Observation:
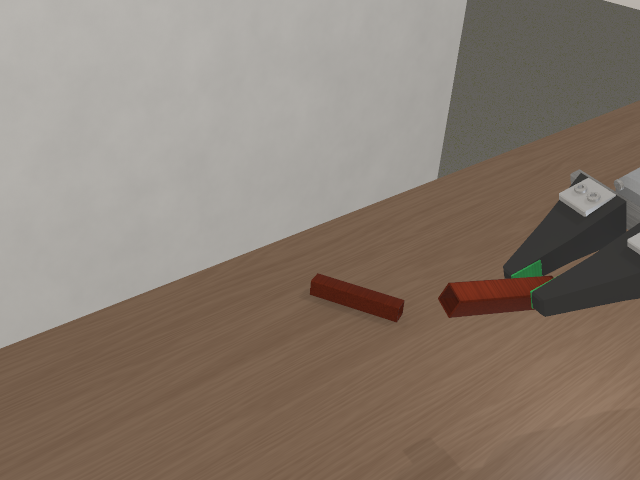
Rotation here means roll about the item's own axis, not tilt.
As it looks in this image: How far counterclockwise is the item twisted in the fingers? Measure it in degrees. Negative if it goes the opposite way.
-18
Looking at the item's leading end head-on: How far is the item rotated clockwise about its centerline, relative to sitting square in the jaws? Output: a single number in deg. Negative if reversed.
18
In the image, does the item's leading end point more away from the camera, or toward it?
toward
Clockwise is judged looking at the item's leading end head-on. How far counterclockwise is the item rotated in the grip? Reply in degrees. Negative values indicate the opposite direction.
-18
